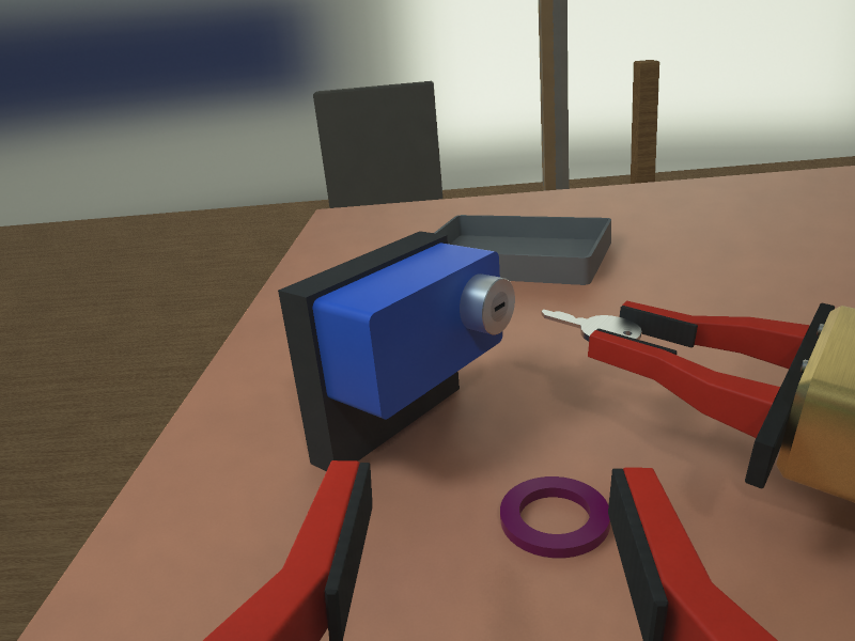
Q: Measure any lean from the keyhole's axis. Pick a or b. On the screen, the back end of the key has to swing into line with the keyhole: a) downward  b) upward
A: b

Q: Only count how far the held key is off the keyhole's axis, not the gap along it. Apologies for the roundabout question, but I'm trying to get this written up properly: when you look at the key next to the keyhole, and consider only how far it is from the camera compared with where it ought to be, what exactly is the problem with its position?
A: It's too far from the camera

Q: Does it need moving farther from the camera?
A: No.

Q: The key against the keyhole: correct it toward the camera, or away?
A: toward the camera

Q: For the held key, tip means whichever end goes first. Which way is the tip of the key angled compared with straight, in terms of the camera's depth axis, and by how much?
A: Toward the camera, 5.7°

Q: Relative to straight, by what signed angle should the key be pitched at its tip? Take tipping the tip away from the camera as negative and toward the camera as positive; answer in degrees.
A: -5.7°
